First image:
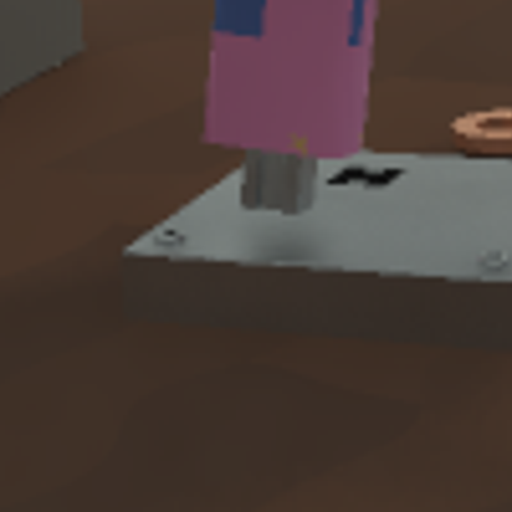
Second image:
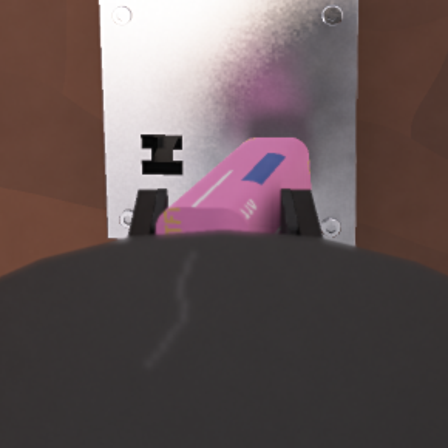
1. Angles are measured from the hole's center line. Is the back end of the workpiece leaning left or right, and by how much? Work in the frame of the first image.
Right, 8°

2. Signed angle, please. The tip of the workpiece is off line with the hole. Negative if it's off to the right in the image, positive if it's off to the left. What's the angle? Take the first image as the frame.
8°

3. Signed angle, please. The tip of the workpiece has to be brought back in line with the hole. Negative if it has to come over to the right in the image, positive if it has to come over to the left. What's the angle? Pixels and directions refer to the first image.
-8°

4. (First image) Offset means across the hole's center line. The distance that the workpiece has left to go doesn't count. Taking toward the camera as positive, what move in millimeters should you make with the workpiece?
-24.7 mm

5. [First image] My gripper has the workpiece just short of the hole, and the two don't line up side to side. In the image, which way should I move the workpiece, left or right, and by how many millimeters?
Right, 13.3 mm

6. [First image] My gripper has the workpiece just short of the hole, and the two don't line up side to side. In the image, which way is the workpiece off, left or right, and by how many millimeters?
Left, 13.3 mm

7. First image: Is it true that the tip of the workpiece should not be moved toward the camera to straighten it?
Yes

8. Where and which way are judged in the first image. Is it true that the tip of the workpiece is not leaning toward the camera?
No

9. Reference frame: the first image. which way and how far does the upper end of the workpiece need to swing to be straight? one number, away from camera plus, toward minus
-7°
